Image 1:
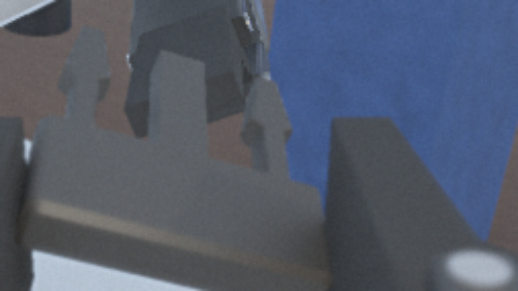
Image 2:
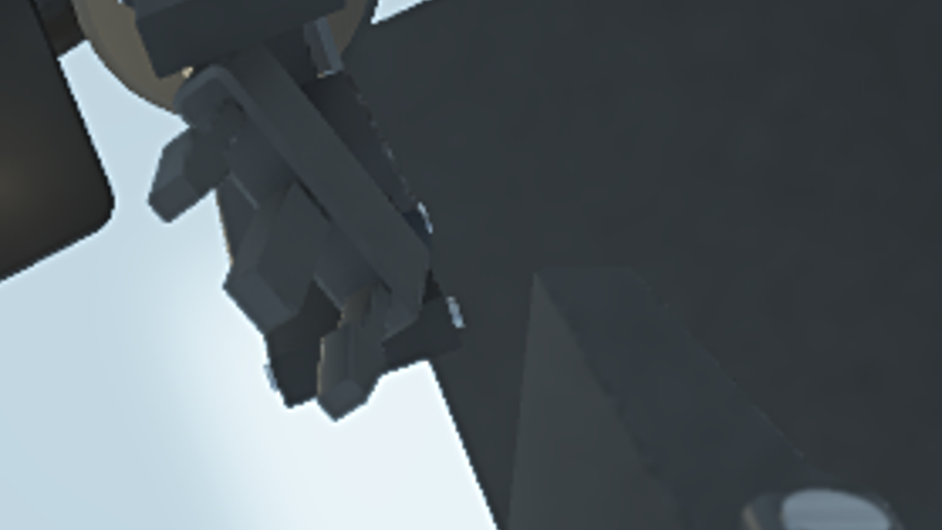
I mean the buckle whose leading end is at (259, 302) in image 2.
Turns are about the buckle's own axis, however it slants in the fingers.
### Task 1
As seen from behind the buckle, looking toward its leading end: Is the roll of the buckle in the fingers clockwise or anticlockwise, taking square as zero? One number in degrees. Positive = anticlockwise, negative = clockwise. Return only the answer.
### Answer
-19.4
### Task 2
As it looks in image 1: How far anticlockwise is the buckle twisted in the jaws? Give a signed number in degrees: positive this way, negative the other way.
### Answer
-19.4
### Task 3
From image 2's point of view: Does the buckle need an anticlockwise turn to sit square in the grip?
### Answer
No
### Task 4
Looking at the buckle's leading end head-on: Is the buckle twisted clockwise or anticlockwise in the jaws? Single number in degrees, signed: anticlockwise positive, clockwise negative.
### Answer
19.4
